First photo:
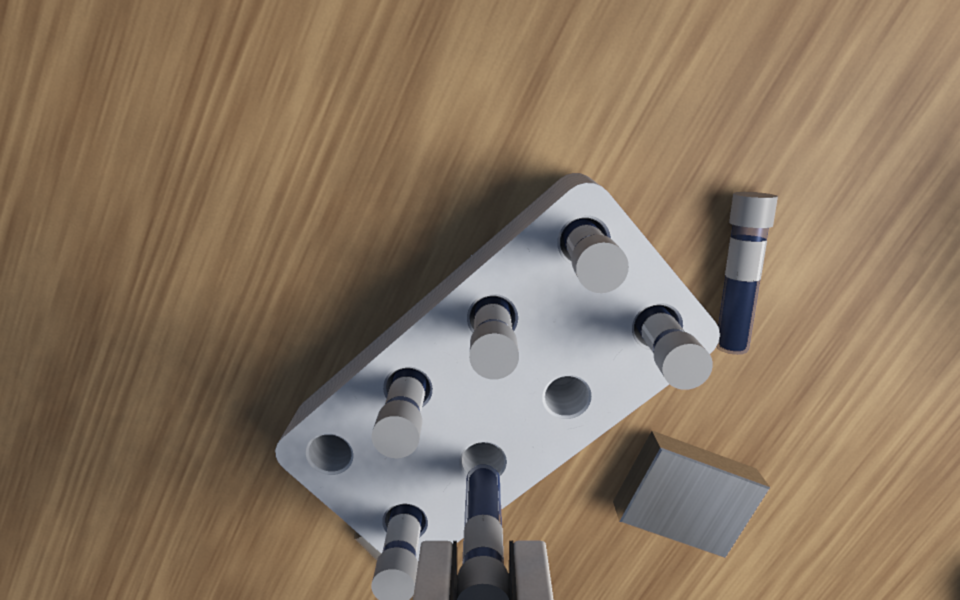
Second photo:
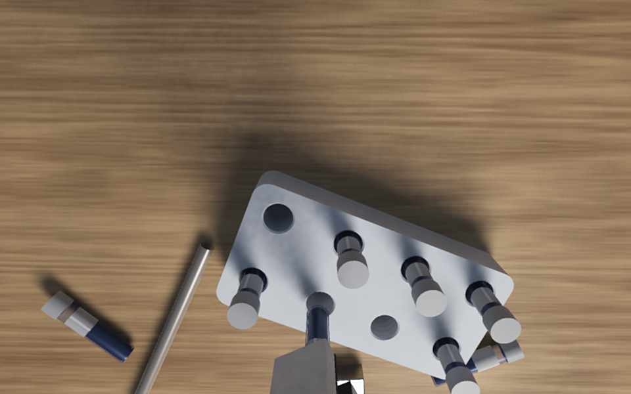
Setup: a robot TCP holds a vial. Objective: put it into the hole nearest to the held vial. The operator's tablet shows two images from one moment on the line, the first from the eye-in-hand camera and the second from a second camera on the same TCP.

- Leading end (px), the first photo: (483, 477)
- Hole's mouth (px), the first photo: (483, 462)
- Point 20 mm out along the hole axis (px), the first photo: (483, 502)
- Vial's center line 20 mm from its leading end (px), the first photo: (483, 521)
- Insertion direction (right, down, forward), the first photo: [0.00, -0.31, 0.95]
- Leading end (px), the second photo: (317, 313)
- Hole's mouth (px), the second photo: (319, 304)
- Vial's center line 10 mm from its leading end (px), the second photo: (317, 327)
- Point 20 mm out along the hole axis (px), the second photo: (320, 331)
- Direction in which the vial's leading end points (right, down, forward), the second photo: [0.00, -0.31, 0.95]
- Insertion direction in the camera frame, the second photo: [0.00, -0.31, 0.95]
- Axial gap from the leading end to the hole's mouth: 6 mm
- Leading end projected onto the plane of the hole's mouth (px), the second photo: (317, 305)
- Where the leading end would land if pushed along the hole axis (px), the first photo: (483, 465)

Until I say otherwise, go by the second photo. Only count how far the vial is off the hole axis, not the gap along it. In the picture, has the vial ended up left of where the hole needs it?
Yes

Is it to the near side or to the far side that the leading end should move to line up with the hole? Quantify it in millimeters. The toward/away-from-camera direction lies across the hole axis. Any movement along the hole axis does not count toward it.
Near side, 1 mm
